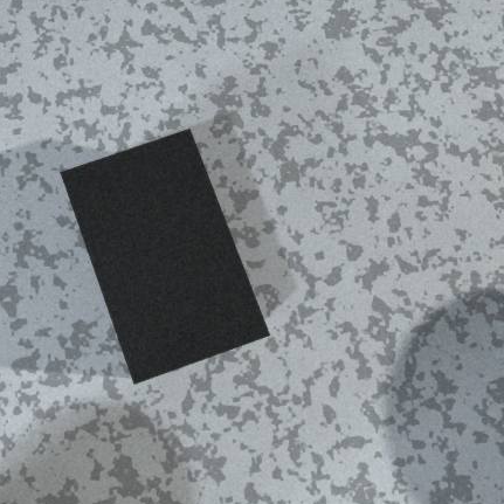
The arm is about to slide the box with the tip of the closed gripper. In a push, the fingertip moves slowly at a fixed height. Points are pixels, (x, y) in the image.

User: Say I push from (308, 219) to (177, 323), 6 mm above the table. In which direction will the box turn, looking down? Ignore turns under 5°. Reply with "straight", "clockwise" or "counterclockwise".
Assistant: clockwise
